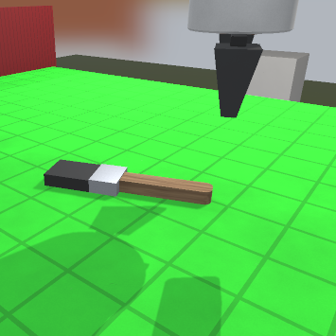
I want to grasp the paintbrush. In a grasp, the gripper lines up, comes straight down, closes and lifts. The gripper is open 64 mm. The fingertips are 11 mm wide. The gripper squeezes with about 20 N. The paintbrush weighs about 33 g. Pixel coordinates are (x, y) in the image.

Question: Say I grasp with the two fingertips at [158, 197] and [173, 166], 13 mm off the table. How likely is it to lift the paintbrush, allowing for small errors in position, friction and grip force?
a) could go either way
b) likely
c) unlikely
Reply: a
